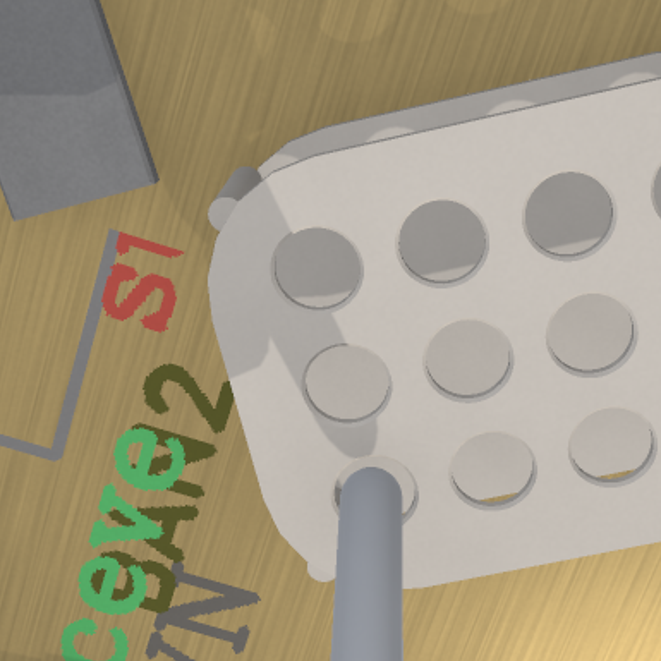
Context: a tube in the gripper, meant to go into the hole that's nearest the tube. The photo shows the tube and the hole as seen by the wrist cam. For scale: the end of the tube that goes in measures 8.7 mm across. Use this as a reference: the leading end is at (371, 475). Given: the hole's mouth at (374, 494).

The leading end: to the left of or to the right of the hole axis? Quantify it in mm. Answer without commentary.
Left, 0.5 mm
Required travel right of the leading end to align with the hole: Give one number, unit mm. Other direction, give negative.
0.5
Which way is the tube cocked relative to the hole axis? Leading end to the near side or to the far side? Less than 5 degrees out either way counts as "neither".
Near side
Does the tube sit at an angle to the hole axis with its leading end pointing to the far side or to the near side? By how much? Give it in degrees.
Near side, 20 degrees
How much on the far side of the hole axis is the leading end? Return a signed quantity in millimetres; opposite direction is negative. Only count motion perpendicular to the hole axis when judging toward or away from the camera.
-4.3
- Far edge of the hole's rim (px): (372, 531)
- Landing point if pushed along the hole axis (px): (372, 468)
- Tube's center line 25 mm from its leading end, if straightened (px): (367, 573)
